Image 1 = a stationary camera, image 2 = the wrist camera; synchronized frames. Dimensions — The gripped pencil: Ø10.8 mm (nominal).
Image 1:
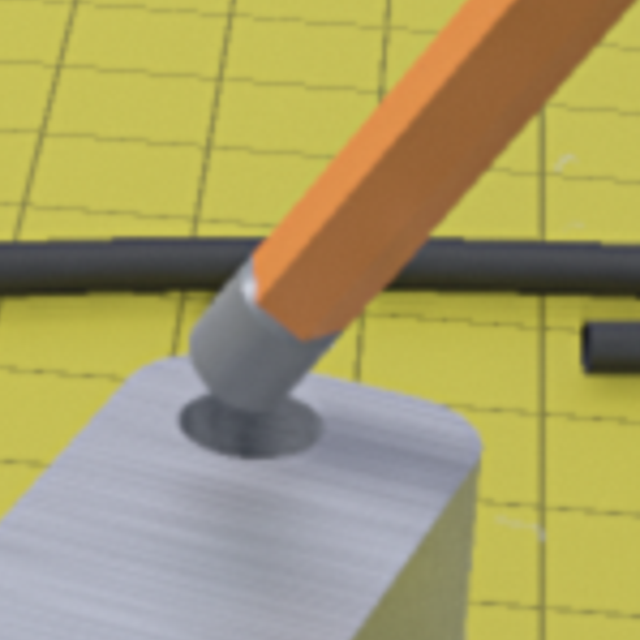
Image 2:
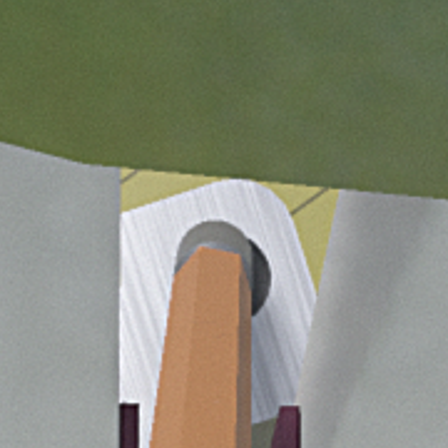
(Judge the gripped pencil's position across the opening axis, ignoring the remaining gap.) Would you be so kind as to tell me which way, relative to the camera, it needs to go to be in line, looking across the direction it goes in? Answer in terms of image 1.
Away from the camera

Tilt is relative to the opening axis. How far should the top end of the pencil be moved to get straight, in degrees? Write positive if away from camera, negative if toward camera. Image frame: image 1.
+26°

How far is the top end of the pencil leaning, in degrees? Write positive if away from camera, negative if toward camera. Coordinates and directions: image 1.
-26°

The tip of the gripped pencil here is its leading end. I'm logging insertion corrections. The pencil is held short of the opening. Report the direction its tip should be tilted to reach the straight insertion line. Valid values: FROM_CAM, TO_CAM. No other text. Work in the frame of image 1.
TO_CAM

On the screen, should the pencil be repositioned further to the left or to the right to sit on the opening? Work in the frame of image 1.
It should be repositioned further to the right.

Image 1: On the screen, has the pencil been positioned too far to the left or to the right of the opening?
It has been positioned too far to the left.

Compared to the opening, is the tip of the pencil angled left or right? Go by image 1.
Left.

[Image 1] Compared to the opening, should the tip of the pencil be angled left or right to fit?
Right.

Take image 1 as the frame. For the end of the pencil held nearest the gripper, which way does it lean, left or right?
right
